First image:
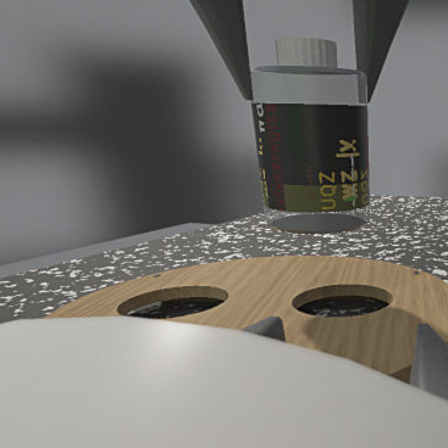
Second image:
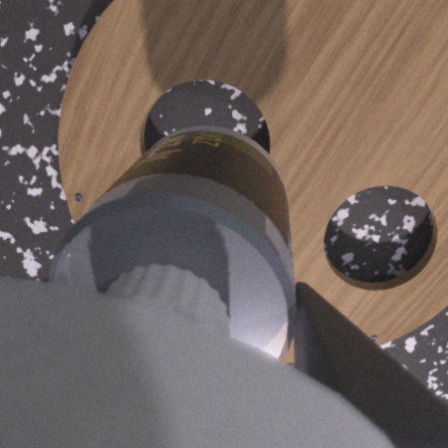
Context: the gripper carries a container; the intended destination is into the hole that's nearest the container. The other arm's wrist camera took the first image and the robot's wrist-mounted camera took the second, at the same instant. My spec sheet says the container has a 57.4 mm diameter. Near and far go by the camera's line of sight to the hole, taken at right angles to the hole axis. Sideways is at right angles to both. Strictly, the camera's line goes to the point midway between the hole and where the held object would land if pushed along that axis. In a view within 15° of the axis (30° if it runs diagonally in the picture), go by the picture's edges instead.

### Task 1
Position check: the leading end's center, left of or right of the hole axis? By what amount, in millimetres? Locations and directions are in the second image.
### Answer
11 mm right

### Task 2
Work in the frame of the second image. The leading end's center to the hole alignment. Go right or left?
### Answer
Left

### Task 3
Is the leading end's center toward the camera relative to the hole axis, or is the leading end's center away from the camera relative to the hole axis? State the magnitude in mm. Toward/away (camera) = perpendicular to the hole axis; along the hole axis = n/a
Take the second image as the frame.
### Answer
6 mm away

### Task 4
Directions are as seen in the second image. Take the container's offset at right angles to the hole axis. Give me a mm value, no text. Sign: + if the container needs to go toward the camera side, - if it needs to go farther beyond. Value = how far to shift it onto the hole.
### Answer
6

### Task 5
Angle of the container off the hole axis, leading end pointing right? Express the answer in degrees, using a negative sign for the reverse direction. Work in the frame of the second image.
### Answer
+1

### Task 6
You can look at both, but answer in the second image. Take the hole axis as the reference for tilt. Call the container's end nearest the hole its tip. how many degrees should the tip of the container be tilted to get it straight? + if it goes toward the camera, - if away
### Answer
+2°

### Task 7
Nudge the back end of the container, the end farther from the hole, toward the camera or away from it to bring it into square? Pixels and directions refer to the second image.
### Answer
Away from it
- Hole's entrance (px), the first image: x=343, y=299
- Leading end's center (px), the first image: x=319, y=222
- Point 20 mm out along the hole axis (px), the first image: x=340, y=266
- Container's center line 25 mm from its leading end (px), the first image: x=315, y=176
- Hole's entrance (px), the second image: x=203, y=144
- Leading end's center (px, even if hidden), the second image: x=208, y=201
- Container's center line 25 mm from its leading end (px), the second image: x=197, y=229
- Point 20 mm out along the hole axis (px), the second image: x=196, y=157
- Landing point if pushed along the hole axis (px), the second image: x=220, y=164
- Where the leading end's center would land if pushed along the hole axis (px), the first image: x=325, y=296

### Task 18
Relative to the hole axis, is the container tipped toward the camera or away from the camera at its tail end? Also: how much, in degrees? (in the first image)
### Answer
2° toward

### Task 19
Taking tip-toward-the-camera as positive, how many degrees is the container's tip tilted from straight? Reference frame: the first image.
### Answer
-2 degrees
